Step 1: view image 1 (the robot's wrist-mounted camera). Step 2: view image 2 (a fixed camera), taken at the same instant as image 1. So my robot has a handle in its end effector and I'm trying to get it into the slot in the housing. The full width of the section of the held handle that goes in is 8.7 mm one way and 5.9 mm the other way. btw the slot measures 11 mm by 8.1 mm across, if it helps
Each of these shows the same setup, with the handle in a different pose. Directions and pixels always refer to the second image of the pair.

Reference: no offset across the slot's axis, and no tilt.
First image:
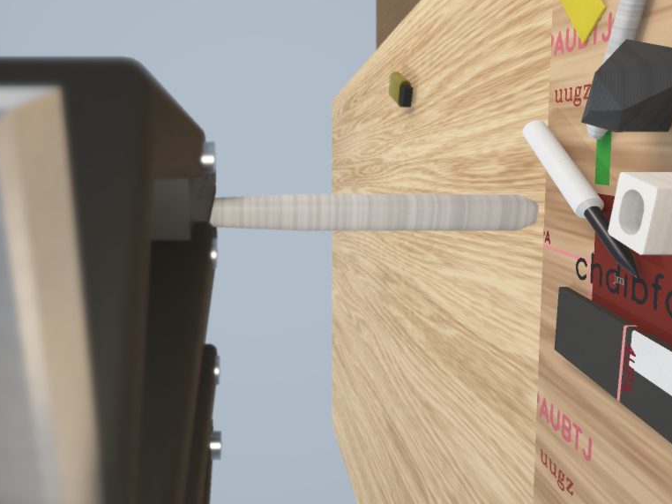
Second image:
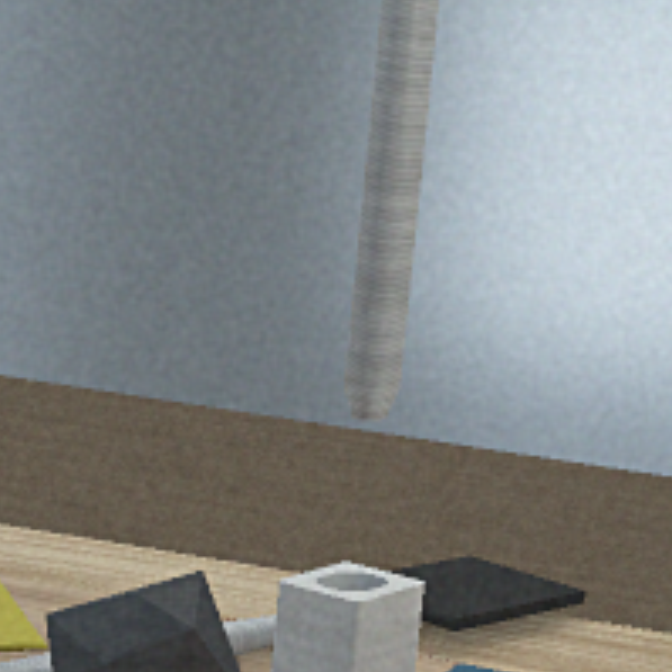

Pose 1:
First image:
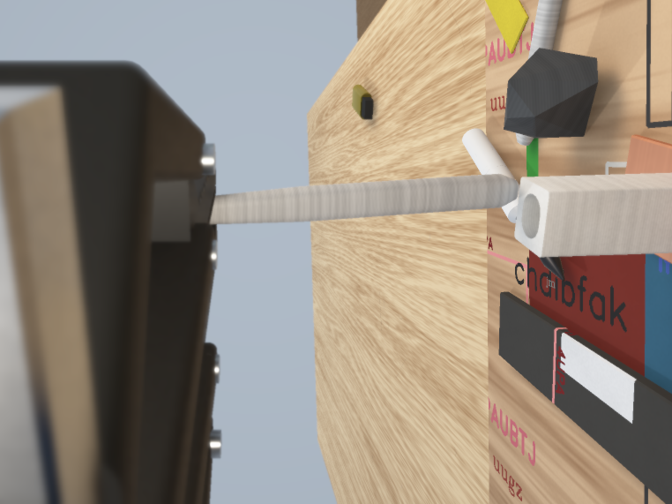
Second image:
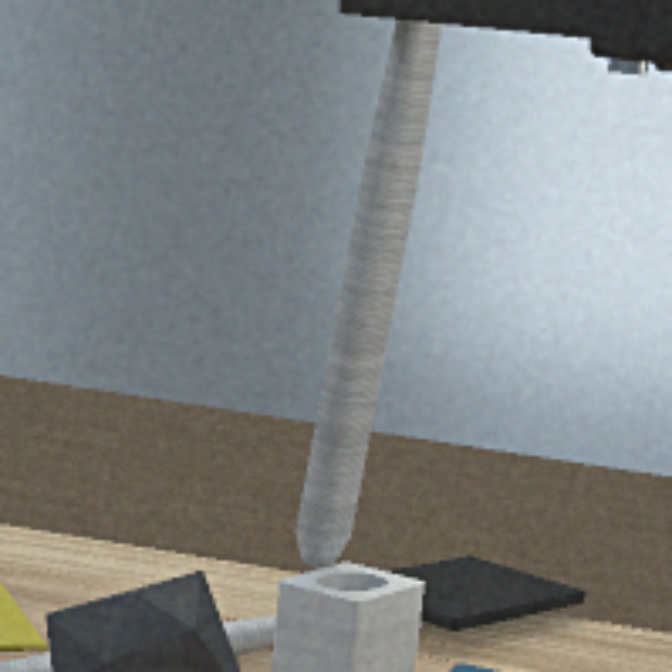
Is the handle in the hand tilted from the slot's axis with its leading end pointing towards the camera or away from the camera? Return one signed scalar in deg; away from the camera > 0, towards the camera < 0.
4
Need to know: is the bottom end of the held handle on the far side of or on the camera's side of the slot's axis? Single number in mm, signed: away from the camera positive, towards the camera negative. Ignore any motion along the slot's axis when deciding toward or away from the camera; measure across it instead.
8
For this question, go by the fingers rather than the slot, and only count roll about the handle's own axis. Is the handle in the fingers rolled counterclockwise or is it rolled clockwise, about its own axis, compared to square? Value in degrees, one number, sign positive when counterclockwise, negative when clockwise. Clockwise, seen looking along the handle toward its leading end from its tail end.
0
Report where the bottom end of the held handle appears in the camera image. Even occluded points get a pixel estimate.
[318, 560]
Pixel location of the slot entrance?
[352, 581]
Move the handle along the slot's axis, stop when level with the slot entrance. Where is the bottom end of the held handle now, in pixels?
[318, 563]

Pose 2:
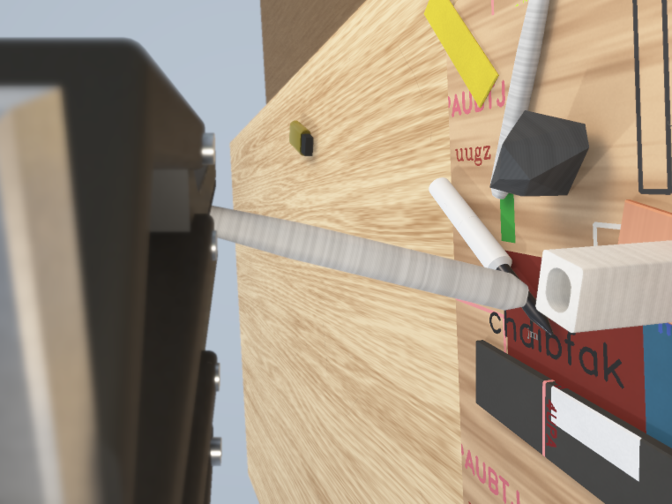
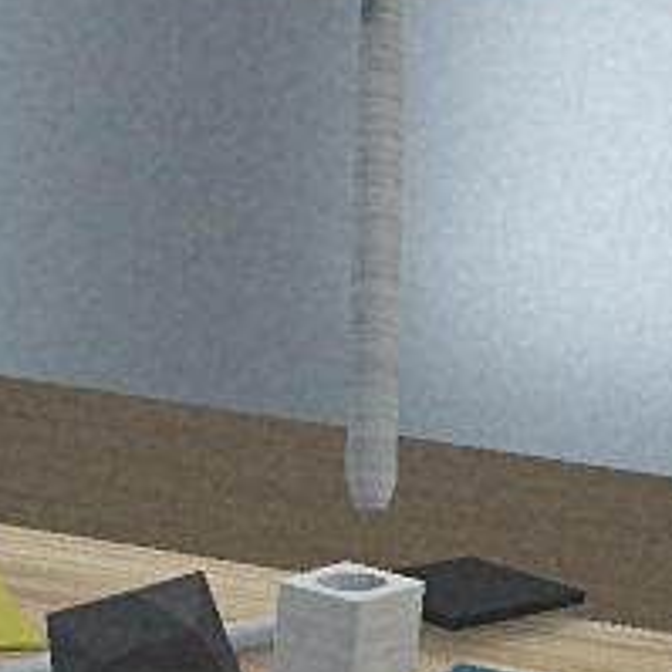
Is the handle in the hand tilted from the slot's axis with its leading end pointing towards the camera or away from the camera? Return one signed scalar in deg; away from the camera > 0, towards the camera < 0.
-19
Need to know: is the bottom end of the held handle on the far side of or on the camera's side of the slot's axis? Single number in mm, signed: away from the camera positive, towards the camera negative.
-1
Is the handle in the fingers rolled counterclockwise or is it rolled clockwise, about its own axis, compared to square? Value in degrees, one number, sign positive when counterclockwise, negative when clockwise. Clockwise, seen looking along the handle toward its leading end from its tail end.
22
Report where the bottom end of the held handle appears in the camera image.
[370, 508]
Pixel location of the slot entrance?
[352, 581]
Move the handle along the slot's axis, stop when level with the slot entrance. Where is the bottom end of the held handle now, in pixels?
[363, 583]

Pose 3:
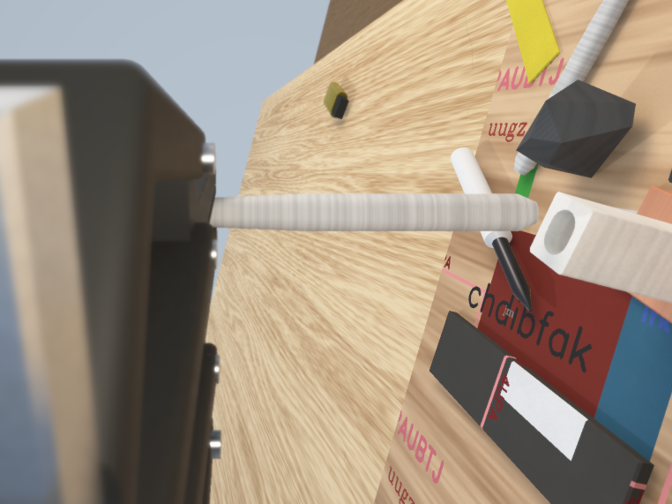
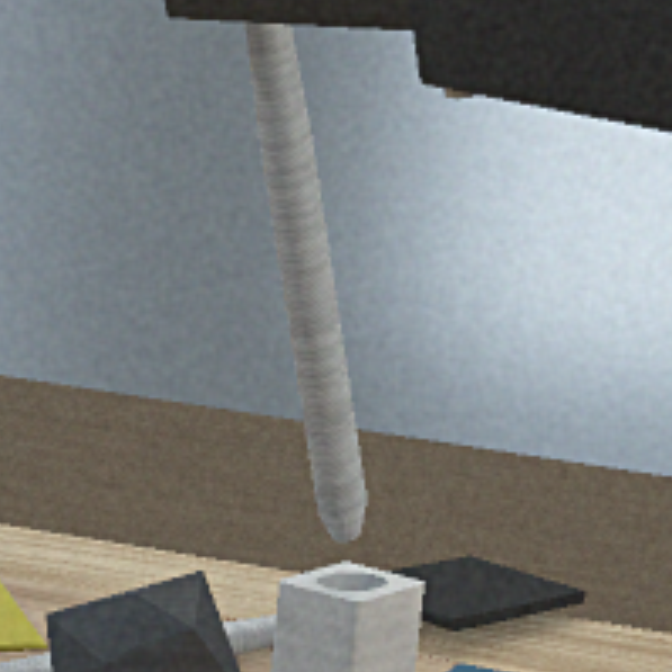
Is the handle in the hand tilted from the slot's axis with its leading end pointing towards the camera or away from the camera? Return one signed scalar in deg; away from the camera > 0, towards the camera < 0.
11
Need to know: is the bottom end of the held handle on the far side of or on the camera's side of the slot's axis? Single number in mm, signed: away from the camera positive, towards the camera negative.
4
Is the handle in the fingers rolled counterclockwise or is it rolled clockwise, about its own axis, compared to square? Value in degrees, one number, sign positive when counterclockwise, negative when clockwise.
22
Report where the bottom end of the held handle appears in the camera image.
[347, 533]
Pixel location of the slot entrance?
[352, 581]
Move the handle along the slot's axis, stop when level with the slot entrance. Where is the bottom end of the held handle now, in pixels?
[343, 573]
